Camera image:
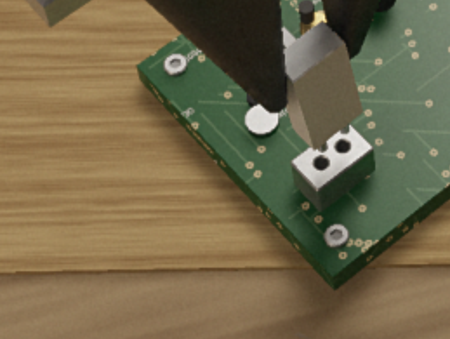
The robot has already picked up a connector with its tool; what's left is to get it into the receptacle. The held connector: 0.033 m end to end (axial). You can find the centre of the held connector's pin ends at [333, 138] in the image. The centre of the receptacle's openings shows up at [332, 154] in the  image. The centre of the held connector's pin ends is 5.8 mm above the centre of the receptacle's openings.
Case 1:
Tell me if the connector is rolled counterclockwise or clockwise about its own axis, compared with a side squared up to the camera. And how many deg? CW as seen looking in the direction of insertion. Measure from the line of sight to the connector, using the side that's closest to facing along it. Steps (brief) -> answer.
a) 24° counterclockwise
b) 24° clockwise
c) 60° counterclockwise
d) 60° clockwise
Across its bottom, its midline runs from [318, 151] to [348, 126]
Square to the camera, that would run from [315, 144] to [352, 133]
So it's rolled about 24° counterclockwise
=> a

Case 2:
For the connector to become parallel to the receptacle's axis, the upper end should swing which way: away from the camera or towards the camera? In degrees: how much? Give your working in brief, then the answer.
If it were straight, the connector would be seen about 30° from end-on
It's seen about 27° from end-on
Its upper end leans 30 - 27 = 3° towards the camera, so its bottom points away from the camera
=> away, 3°

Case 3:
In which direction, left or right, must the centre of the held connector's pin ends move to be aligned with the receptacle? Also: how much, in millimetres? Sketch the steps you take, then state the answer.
Bottom at [333, 138], receptacle at [332, 154]
Gap along the axis ≈ 5.8 mm
Pushed straight in, it lands at [335, 154]
Its miss has a component of 3.8 px right
Scale that way ≈ 5.52 px/mm
Offset = 3.8 / 5.52 = 0.7 mm
=> left, 0.7 mm

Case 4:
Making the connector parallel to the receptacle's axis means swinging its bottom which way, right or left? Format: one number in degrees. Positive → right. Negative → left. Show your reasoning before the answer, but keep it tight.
Bottom at [333, 138]
30 mm back along its center line: [310, 60]
If it were straight, that would be at [322, 51]
The difference has a component of 12.6 px left
At about 5.96 px/mm, that's 12.6 / 5.96 = 2.1 mm
Its upper end leans asin(2.1 / 30) = 4° that way, so its bottom points right
=> -4
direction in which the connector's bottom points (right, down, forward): [0.03, 0.57, 0.82]
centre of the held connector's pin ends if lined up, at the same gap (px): [329, 138]
